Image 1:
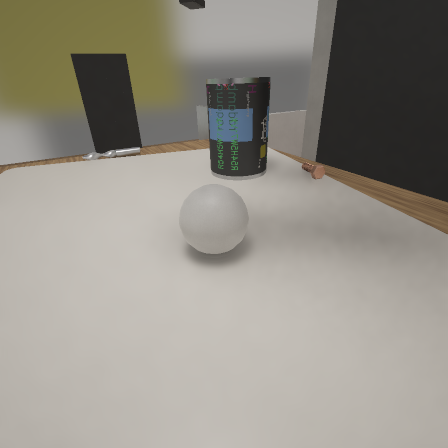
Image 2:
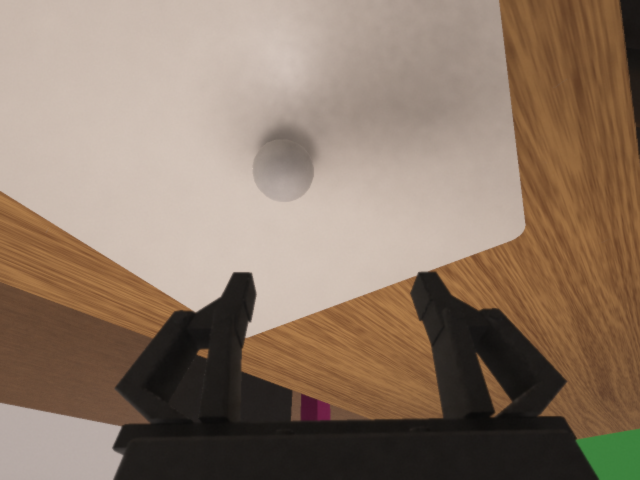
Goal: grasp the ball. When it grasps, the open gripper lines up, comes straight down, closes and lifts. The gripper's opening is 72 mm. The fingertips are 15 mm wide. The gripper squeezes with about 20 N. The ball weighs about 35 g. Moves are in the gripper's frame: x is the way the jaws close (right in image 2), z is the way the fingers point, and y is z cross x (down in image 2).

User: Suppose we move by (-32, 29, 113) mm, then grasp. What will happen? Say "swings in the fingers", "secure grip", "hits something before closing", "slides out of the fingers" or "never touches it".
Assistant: slides out of the fingers

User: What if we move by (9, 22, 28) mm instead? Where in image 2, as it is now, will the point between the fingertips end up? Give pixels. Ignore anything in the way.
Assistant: (345, 270)

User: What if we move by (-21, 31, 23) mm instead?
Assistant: (293, 286)

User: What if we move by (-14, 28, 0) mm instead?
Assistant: (305, 318)

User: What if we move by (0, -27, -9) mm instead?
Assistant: (340, 255)
